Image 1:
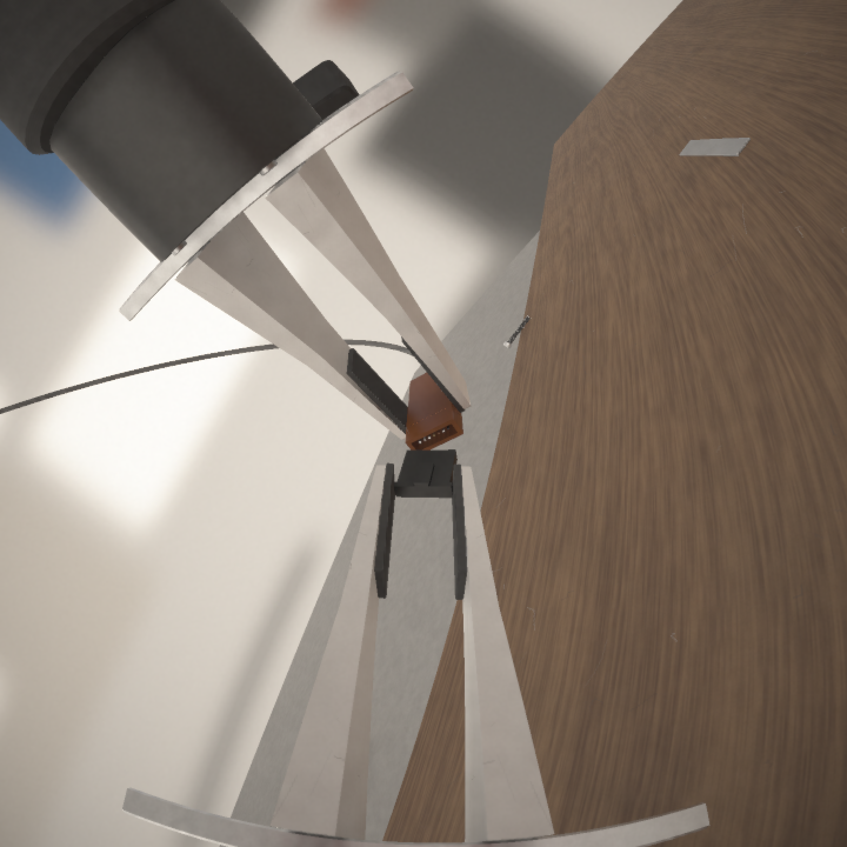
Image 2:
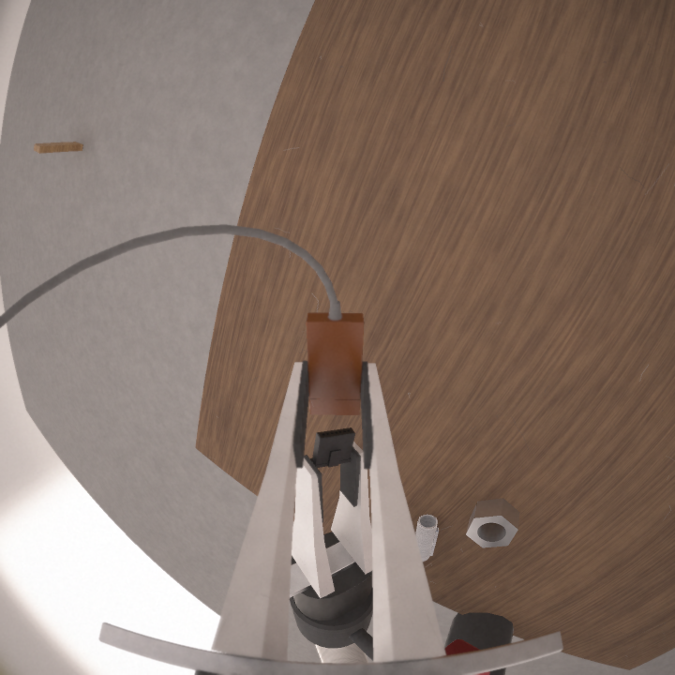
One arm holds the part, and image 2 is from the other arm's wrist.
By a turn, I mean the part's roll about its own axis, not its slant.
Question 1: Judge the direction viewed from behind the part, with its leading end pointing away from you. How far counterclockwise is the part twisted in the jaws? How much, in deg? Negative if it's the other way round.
10

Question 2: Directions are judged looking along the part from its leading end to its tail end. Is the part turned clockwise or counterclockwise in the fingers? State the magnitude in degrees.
Clockwise, 10 degrees
